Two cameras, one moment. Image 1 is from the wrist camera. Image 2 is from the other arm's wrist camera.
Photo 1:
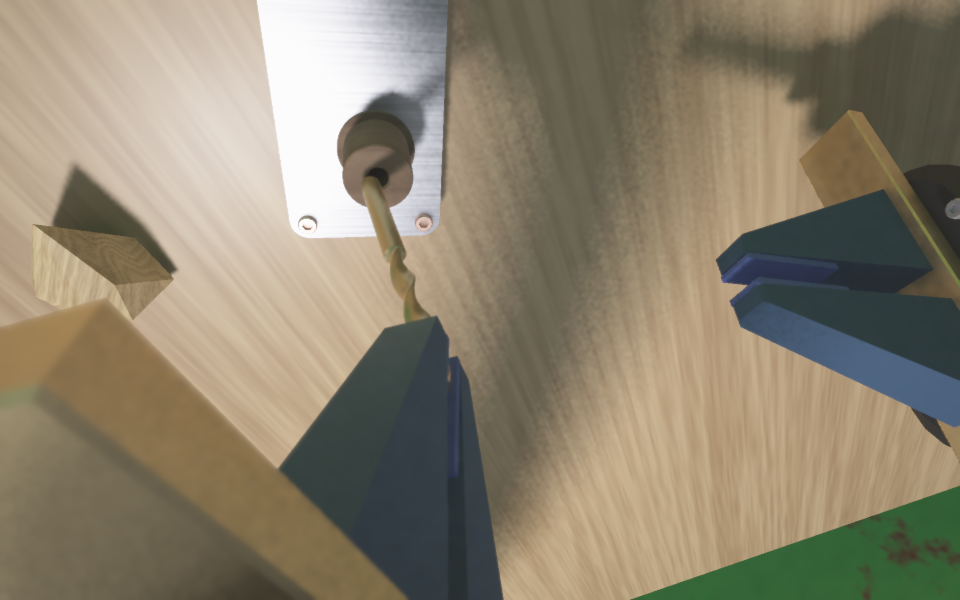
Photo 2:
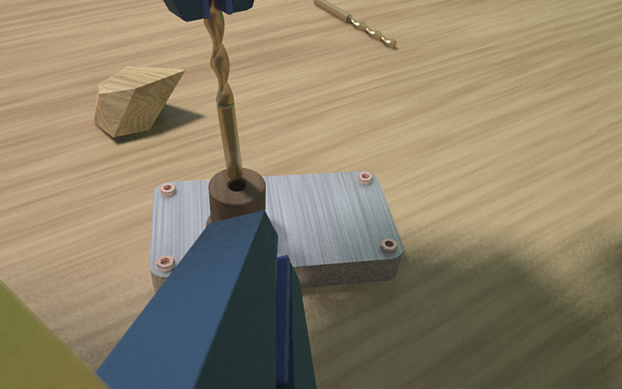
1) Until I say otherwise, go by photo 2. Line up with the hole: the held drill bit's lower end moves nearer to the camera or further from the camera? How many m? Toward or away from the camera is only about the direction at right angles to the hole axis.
Nearer, 0.0023 m

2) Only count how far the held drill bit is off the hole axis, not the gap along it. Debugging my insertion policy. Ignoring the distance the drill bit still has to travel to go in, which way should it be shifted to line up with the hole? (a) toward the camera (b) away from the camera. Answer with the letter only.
a

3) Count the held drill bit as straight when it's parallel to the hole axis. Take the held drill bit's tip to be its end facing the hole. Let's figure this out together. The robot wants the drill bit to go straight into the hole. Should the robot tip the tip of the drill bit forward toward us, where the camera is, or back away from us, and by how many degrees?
Forward toward us, 9 degrees.

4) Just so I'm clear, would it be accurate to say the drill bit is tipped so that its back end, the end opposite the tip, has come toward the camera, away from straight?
Yes

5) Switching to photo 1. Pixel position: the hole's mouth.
(378, 178)

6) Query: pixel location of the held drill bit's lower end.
(369, 184)

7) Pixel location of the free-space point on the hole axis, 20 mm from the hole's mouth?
(380, 213)

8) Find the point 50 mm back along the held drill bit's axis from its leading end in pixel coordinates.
(412, 304)

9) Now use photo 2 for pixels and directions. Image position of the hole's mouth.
(237, 184)

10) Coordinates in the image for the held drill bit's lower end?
(235, 174)

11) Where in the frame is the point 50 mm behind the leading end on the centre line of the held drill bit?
(218, 55)

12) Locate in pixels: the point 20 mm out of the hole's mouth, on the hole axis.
(235, 137)

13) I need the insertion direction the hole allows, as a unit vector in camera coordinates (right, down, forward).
[-0.06, 0.74, 0.67]

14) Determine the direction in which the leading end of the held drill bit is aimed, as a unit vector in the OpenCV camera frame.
[-0.01, 0.63, 0.78]

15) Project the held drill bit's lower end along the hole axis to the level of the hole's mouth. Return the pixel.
(235, 180)

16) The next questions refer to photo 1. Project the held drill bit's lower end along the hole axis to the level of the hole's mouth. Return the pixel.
(369, 180)

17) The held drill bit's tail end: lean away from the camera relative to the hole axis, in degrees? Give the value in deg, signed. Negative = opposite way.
4
